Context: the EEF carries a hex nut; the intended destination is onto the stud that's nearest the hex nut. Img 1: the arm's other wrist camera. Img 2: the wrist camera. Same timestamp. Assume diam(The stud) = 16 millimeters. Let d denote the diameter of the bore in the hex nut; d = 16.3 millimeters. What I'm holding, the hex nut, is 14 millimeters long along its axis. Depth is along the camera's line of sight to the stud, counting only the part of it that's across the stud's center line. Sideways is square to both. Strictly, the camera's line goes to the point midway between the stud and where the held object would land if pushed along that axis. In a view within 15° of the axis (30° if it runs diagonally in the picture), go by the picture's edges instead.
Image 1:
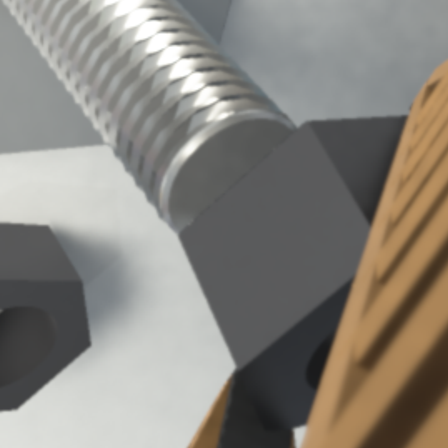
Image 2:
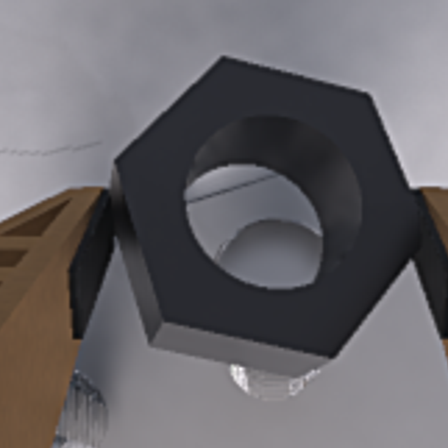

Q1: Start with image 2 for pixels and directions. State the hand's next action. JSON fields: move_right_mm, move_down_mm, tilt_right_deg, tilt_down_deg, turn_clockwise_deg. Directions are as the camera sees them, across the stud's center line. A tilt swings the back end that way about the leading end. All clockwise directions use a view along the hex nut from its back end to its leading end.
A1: {"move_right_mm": 3.4, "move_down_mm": 2.5, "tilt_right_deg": -12, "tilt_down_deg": 0, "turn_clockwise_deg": 0}
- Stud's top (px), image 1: (236, 181)
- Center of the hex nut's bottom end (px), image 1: (324, 214)
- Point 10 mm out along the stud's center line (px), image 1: (291, 246)
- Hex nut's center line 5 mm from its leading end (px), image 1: (348, 256)
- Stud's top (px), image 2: (278, 282)
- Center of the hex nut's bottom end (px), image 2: (246, 238)
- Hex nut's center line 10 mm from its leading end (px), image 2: (267, 210)
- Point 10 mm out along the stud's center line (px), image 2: (280, 260)
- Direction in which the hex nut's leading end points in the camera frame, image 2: [-0.20, 0.40, 0.89]
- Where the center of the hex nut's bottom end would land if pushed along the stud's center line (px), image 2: (248, 260)
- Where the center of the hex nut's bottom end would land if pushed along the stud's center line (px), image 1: (272, 157)
